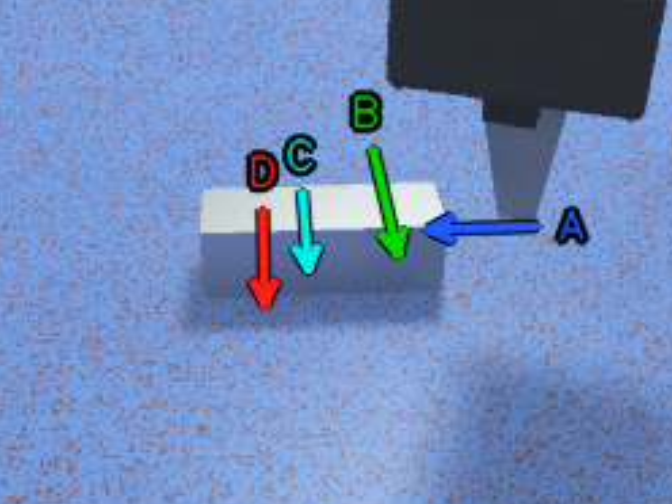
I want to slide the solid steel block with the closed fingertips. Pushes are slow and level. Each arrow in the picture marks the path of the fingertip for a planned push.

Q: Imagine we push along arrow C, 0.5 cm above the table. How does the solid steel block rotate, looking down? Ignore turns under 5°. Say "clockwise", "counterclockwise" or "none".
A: counterclockwise
